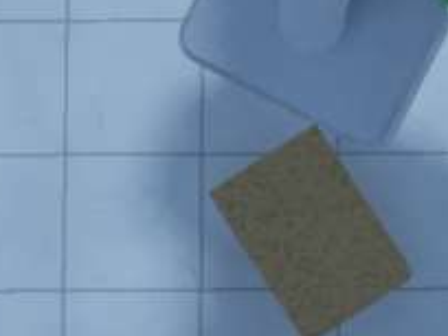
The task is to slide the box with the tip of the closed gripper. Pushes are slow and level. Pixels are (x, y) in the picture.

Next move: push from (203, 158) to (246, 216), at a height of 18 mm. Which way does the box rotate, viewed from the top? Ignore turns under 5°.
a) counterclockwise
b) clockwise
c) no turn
a
